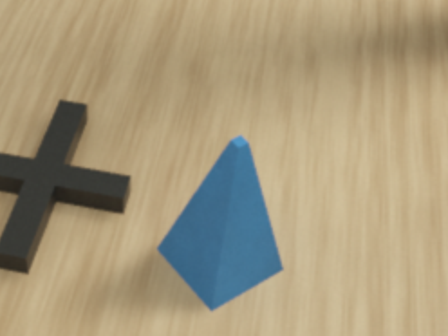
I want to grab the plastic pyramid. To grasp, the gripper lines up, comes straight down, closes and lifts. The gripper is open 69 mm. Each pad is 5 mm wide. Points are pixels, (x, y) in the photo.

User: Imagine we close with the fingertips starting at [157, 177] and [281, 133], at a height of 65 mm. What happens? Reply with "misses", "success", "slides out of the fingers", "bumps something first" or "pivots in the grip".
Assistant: misses
